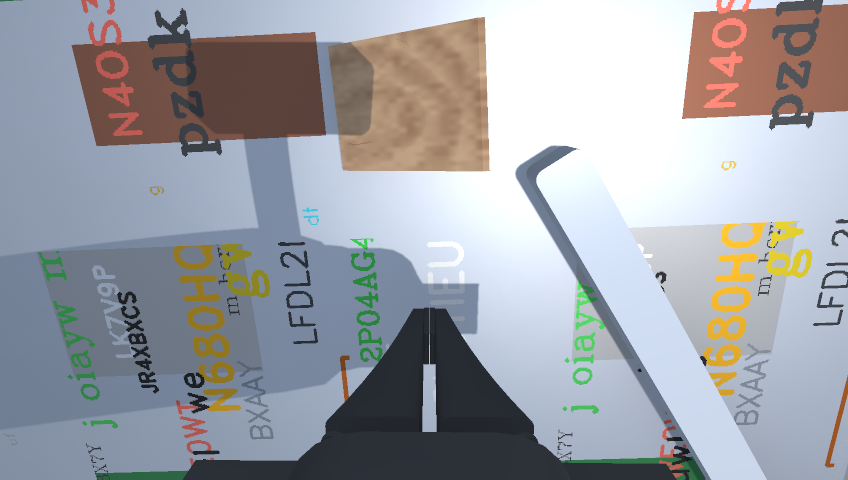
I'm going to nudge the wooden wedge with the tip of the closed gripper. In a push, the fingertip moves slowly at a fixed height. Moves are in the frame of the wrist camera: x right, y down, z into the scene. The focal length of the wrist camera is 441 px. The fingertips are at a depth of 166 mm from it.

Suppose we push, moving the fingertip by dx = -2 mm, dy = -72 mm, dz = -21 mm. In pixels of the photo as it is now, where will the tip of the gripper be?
(425, 114)

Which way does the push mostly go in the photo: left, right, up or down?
up

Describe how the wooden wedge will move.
It slides along with almost no turn.

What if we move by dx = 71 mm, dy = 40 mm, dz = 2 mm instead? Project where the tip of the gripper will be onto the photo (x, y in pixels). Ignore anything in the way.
(614, 424)
